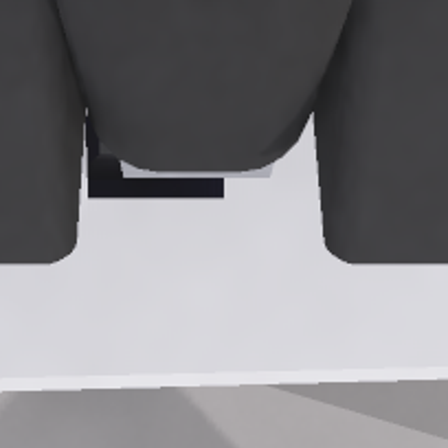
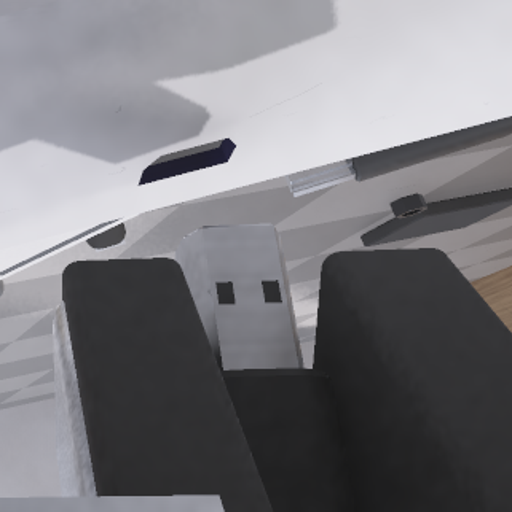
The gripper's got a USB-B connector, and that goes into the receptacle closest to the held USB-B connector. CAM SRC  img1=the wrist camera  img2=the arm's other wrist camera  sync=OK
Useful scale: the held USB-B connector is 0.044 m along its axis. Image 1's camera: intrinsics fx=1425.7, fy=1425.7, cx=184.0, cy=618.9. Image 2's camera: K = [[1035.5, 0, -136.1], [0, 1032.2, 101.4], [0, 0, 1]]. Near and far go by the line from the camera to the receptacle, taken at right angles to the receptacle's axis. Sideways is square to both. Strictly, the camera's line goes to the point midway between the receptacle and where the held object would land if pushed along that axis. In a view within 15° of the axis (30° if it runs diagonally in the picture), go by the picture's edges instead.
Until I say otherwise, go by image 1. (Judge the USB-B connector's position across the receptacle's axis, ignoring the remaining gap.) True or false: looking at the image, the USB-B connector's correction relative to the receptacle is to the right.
False
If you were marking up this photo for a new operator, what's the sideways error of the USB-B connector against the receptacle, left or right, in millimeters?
Right, 1 mm
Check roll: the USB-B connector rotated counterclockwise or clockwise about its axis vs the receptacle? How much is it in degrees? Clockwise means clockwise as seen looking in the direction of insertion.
clockwise, 2°
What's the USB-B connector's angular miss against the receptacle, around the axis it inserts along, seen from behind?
2 degrees clockwise
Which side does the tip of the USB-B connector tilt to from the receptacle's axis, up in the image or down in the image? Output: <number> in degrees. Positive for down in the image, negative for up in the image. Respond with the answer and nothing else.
3
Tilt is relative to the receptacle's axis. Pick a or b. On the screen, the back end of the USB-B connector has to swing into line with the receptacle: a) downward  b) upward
a
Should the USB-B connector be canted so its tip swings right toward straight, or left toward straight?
Left
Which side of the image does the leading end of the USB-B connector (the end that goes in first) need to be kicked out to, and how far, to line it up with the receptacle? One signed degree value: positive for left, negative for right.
12°
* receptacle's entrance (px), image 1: (154, 132)
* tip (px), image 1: (196, 109)
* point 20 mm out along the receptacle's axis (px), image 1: (240, 58)
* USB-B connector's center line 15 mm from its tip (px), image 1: (199, 24)
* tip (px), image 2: (228, 237)
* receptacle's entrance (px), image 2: (188, 161)
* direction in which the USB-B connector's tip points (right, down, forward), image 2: [0.00, -0.90, 0.43]
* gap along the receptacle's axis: 7 mm
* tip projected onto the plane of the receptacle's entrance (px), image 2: (198, 158)
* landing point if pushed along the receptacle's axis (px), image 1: (169, 132)
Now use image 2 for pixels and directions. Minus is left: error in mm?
1 mm
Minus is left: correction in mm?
-1 mm
